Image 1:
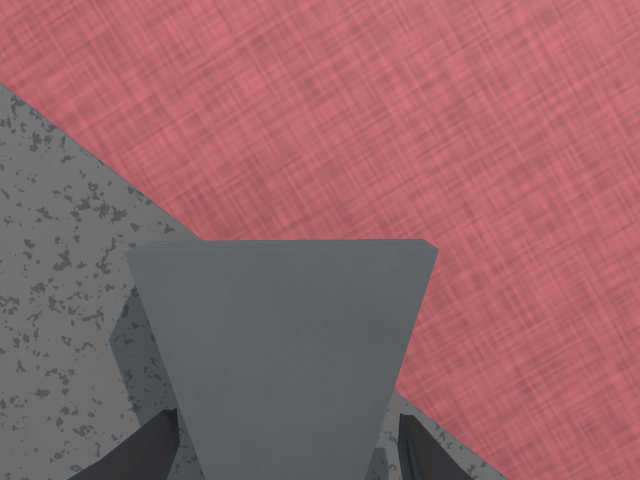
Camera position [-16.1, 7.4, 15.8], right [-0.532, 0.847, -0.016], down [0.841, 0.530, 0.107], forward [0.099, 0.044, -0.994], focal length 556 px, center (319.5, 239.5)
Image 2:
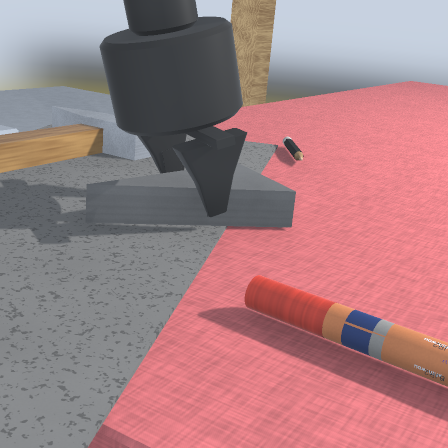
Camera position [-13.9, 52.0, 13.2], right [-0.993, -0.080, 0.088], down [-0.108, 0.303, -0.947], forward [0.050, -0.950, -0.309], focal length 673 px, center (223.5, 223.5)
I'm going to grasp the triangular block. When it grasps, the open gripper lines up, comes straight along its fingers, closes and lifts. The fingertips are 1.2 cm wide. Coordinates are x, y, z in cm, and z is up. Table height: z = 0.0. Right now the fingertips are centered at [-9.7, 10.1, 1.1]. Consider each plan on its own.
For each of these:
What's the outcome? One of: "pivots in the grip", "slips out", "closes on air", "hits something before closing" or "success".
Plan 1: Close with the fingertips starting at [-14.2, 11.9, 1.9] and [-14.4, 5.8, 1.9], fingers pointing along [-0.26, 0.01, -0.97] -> slips out
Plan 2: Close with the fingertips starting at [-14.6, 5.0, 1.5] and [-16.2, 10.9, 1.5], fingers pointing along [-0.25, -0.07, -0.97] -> slips out
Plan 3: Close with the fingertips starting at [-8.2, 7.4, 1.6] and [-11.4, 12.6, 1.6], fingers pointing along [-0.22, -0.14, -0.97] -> success
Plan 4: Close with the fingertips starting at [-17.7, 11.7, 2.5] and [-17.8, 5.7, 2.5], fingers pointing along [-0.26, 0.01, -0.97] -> closes on air
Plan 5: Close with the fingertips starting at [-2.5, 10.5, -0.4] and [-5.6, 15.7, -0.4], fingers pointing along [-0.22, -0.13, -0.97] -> hits something before closing
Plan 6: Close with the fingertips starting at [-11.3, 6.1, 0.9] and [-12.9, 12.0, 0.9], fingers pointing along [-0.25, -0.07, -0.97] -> hits something before closing
